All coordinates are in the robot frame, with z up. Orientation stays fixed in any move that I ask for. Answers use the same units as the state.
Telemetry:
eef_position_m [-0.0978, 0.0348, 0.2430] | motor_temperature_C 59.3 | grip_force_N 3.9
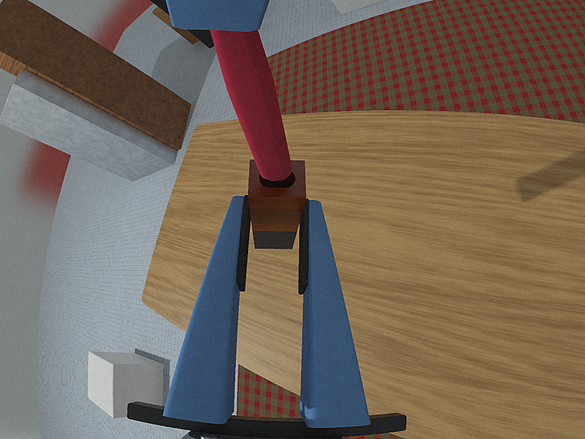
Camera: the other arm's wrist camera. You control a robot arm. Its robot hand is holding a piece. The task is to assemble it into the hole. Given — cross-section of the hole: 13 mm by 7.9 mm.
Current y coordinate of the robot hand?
0.0348 m

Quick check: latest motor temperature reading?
59.3 C
